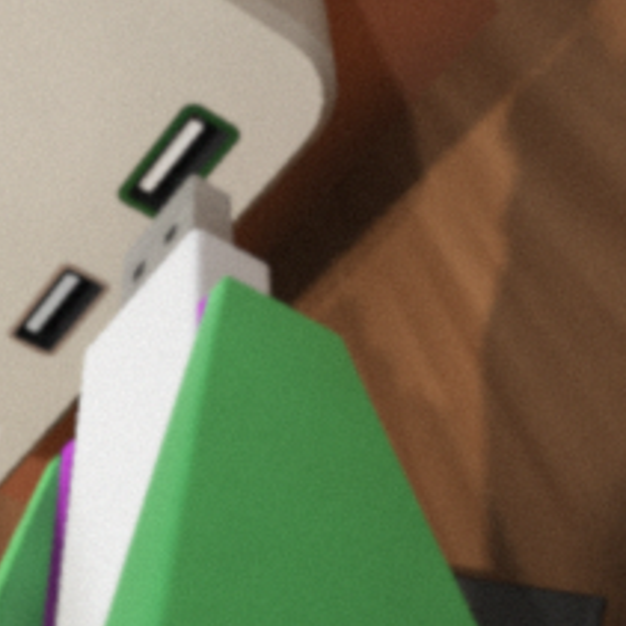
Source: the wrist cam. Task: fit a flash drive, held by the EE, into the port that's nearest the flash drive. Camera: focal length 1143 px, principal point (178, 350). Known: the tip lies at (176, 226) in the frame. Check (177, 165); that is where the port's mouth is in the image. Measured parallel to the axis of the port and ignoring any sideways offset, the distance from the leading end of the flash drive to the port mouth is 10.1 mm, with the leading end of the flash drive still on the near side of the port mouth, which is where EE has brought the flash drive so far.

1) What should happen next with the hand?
It's lined up and straight, so push it straight in.
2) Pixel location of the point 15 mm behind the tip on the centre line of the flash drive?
(173, 333)
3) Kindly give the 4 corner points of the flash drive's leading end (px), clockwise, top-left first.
(192, 171), (232, 194), (161, 276), (122, 256)
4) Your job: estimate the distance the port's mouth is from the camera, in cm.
11.7 cm
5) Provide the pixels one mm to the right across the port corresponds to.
9.9
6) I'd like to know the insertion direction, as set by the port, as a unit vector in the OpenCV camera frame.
[0.02, -0.69, 0.72]
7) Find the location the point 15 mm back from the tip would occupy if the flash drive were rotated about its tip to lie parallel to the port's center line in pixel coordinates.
(173, 333)
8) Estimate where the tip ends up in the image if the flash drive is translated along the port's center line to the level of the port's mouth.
(178, 165)
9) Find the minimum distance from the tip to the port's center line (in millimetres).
0
